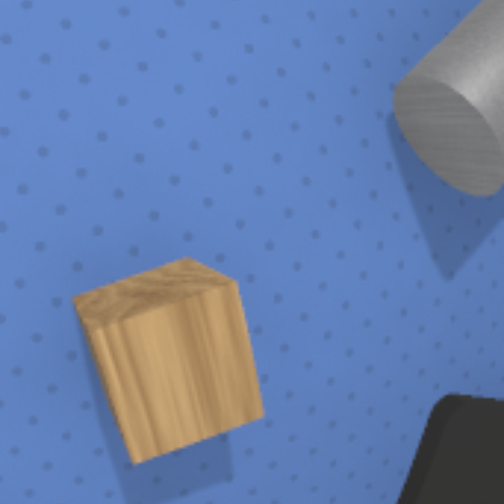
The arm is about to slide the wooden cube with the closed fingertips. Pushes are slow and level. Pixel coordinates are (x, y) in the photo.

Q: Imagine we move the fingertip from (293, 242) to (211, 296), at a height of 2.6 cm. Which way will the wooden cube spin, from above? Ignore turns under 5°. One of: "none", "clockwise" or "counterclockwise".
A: counterclockwise
